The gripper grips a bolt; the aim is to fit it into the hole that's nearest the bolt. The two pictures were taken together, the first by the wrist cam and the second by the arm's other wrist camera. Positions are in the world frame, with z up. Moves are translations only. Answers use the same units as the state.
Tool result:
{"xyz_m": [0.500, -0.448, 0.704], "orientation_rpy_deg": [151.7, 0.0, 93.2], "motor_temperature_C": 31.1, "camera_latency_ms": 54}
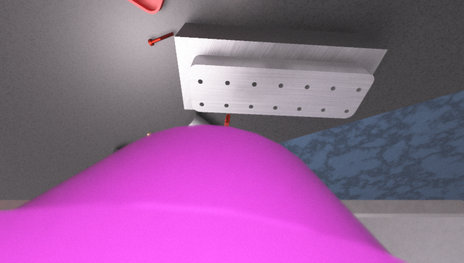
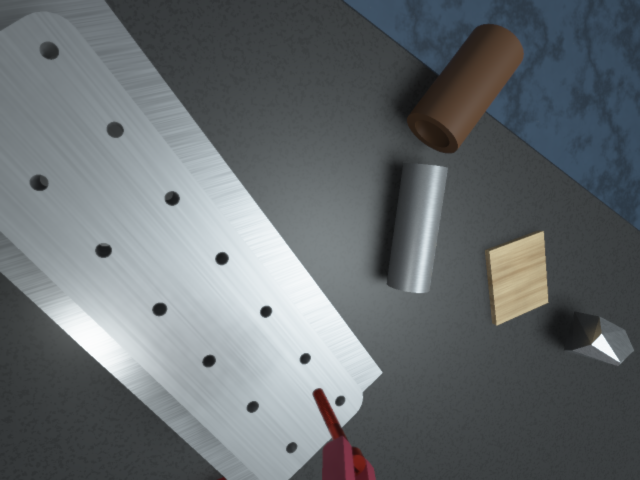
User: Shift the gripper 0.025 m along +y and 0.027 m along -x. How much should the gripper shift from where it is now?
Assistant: [-0.027, 0.025, 0.000]
